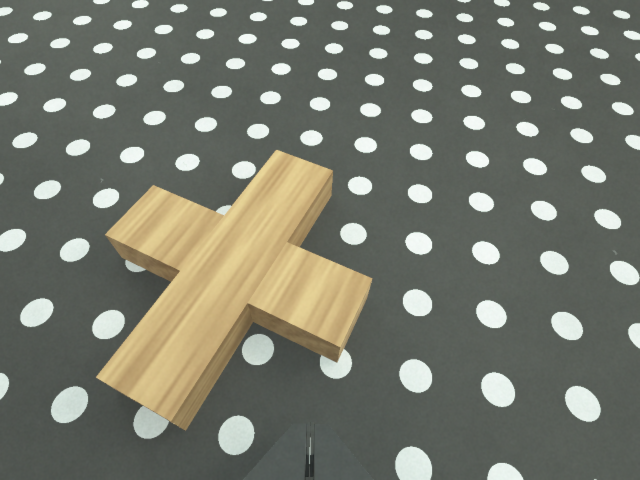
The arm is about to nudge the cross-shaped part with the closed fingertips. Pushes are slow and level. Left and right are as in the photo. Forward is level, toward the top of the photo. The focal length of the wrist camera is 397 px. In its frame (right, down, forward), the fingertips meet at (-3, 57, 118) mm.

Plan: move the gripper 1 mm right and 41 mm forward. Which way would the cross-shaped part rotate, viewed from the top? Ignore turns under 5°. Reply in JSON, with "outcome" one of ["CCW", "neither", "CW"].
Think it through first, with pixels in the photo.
The push goes from (310, 432) to (314, 305).
In the photo, it goes mostly up.
The center of mass is at (238, 267).
The push's line passes right of the center of mass.
Pushing up, right of the center of mass, turns it counterclockwise.
Answer: {"outcome": "CCW"}
